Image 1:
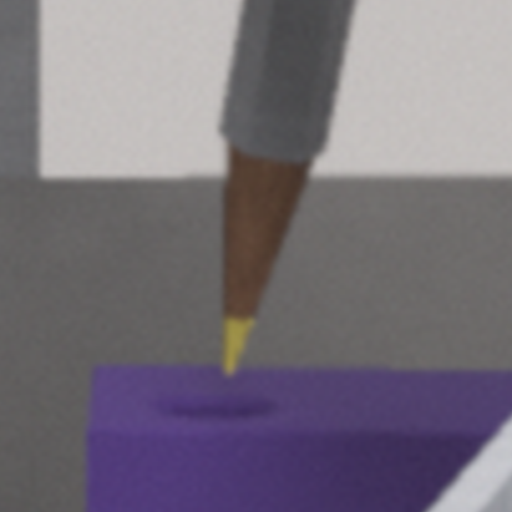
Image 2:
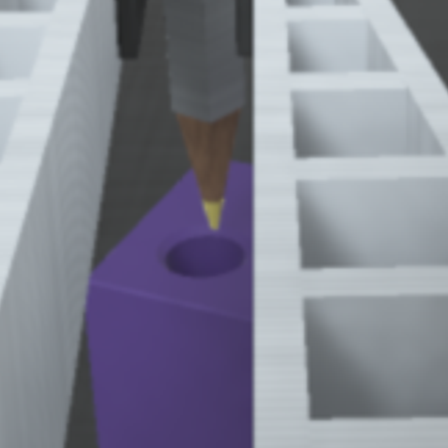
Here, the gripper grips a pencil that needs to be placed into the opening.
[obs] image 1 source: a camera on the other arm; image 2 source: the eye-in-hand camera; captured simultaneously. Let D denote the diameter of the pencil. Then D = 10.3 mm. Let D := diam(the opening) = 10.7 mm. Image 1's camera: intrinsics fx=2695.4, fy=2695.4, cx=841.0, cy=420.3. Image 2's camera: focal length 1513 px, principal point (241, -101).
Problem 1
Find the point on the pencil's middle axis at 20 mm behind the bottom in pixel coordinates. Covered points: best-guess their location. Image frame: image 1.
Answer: (263, 184)
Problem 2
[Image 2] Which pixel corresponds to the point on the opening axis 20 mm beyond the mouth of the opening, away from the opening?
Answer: (195, 116)
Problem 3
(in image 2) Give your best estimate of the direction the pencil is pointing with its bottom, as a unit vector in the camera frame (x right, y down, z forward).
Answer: [0.03, 0.80, 0.60]
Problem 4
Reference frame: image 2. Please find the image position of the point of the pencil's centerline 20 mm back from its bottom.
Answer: (208, 118)
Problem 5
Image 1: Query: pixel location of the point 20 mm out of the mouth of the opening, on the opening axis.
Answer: (217, 204)
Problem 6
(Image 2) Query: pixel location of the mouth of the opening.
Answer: (204, 250)
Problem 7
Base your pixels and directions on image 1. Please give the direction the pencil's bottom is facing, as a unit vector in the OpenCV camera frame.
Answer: [-0.26, 0.89, 0.38]
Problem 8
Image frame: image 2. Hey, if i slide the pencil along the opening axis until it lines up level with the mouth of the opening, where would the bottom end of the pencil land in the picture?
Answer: (215, 248)
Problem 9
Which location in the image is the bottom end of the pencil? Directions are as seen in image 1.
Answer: (227, 370)
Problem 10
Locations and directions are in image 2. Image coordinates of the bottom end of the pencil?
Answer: (214, 226)
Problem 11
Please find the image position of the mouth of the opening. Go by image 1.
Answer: (214, 406)
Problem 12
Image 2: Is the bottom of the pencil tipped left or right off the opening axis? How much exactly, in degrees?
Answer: 0°
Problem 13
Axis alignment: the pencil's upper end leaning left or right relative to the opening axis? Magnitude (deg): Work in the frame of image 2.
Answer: 0°
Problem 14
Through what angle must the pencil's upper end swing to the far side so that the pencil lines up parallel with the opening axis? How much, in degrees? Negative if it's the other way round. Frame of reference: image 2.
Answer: 17
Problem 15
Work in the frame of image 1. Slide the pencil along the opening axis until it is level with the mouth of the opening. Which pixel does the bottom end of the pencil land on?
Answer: (227, 404)
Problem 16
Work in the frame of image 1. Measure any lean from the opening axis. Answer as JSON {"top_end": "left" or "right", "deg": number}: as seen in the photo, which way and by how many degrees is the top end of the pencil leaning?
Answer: {"top_end": "right", "deg": 9}
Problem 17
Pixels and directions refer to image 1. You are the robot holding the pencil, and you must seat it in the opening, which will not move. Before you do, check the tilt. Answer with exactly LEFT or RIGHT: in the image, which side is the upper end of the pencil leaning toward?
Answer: RIGHT
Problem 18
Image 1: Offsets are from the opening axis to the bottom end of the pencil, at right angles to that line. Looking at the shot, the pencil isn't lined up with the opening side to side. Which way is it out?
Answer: Right
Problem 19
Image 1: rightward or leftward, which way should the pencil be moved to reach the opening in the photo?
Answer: leftward
